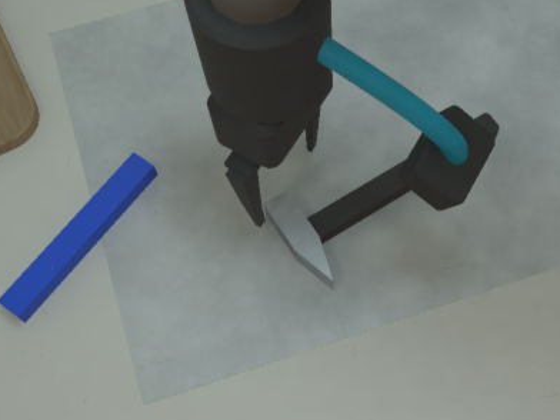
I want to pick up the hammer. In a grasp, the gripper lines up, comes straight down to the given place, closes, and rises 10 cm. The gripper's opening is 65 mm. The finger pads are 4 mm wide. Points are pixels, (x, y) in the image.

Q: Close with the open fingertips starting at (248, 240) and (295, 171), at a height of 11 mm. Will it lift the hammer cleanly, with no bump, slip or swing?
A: No.
